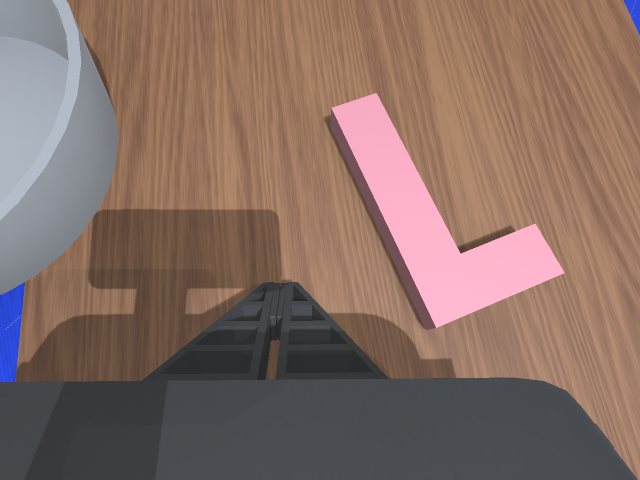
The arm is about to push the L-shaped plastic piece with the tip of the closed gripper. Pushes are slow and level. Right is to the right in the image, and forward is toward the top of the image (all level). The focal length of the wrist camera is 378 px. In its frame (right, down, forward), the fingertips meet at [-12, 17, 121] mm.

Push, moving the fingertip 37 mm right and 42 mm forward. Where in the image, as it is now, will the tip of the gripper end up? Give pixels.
[389, 174]

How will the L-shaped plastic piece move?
It slides, and turns clockwise by about 20° (seen from above).
